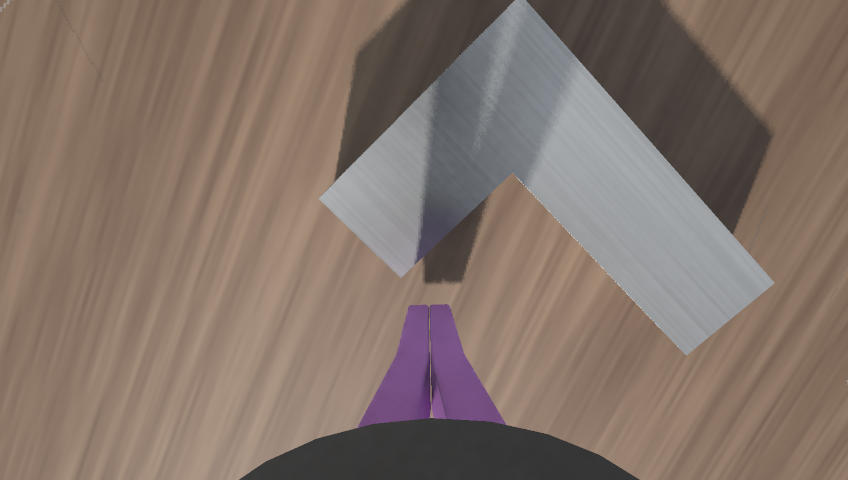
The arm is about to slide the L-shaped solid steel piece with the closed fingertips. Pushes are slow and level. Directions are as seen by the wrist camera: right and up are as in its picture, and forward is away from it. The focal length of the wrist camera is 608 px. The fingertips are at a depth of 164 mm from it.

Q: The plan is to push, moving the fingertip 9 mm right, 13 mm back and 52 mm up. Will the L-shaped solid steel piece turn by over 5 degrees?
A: Yes

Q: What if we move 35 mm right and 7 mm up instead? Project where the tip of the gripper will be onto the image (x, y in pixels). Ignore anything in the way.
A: (558, 306)

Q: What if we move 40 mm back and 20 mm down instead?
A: (431, 458)

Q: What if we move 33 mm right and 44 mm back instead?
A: (600, 364)

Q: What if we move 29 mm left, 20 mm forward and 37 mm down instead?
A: (332, 444)

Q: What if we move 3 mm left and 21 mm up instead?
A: (419, 255)
